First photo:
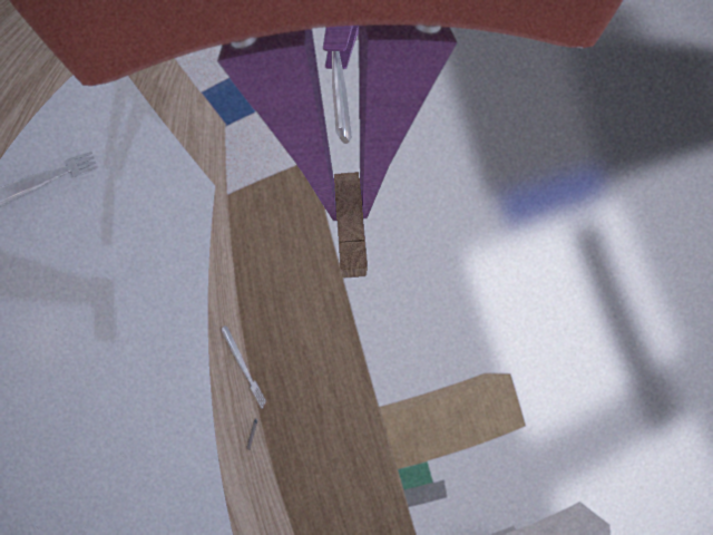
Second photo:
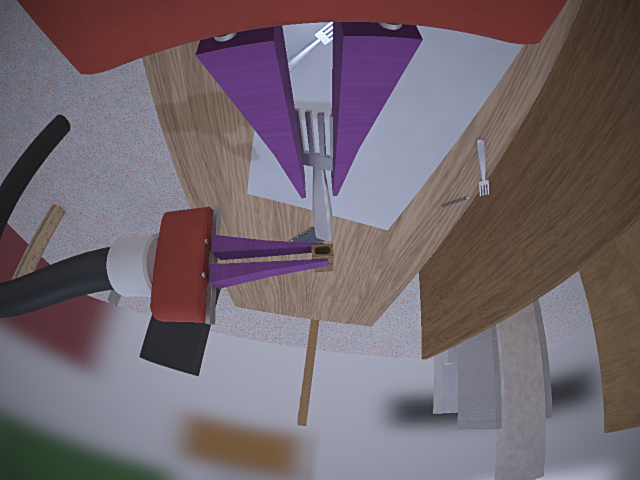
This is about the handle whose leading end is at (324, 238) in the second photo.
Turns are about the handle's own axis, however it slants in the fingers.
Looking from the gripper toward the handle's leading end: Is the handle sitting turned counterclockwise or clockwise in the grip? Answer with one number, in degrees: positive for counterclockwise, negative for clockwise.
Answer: -21
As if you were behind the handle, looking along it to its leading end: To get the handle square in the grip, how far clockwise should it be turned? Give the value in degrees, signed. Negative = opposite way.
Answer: -21
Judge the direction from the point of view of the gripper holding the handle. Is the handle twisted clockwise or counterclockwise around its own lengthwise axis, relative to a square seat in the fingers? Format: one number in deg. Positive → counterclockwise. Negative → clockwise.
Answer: -21
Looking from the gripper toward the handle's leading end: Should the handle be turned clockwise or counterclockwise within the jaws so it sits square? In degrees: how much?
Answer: 21° counterclockwise
